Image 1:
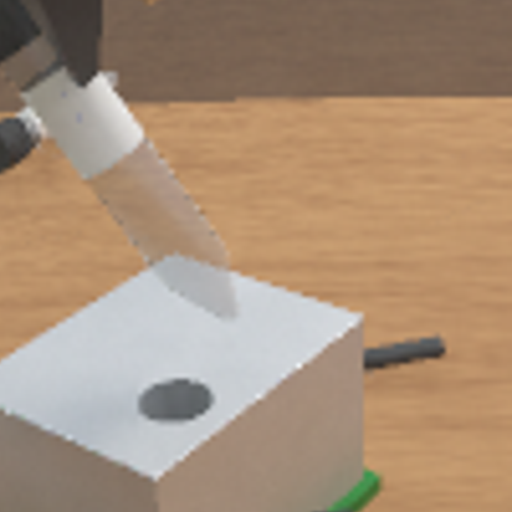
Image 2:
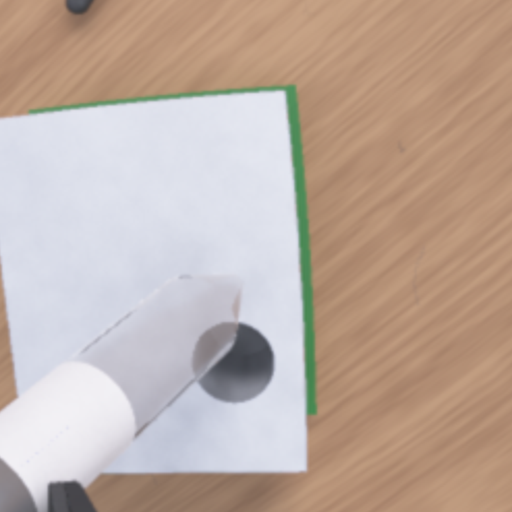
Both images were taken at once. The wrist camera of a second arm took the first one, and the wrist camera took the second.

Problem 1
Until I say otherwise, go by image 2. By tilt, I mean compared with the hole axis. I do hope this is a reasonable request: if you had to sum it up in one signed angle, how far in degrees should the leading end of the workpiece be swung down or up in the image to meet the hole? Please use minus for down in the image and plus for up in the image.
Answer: -18°

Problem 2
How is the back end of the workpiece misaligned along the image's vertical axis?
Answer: Tilted down

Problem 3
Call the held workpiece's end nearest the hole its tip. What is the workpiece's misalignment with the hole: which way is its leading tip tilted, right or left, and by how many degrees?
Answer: Right, 24 degrees

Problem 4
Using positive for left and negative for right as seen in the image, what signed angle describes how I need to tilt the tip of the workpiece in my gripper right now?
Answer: 24°

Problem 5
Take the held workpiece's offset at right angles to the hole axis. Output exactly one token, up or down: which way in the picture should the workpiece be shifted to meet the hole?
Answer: down
